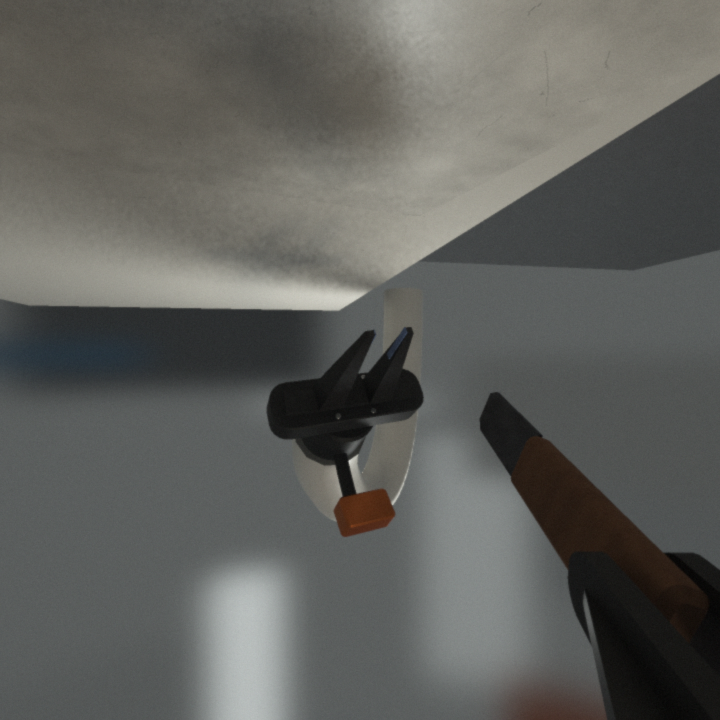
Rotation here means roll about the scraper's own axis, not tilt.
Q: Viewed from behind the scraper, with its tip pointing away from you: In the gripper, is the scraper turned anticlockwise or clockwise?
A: clockwise

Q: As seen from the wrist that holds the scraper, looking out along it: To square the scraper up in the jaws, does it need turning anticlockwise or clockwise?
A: anticlockwise
